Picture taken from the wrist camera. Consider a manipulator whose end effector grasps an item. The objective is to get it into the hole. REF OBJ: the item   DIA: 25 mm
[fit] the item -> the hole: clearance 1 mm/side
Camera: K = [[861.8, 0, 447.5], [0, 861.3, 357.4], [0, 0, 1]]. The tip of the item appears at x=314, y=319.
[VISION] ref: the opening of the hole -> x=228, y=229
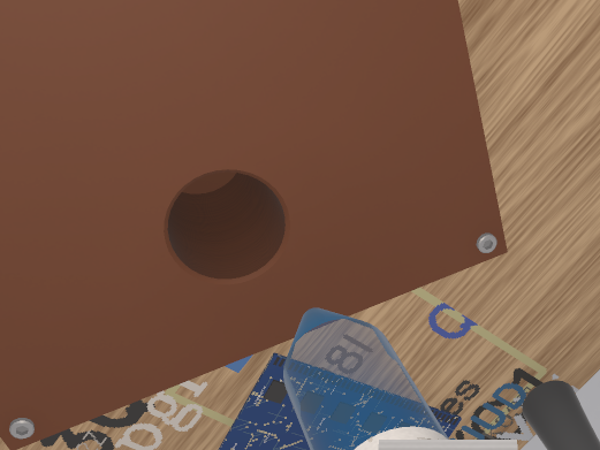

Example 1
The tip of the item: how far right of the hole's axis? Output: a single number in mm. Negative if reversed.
9.4

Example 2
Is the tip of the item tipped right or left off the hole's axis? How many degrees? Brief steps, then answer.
Tip at x=314, y=319
30 mm back along its center line: x=348, y=385
If it were straight, that would be at x=348, y=385
The difference has a component of 0.0 px right
At about 4.65 px/mm, that's 0.0 / 4.65 = 0.0 mm
Its rear end leans asin(0.0 / 30) = 0° that way
So: 0°

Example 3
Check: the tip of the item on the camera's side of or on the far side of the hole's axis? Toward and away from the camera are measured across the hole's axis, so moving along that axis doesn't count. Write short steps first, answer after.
Tip at x=314, y=319, hole at x=228, y=229
Gap along the axis ≈ 10.3 mm
Pushed straight in, it lands at x=304, y=299
Its miss has a component of 94.4 px away from the camera
Scale that way ≈ 3.69 px/mm
Offset = 94.4 / 3.69 = 25.6 mm
So: far side

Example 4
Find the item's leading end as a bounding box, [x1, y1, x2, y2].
[301, 307, 326, 330]

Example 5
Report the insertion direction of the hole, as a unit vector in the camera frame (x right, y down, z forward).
[-0.36, -0.52, 0.77]
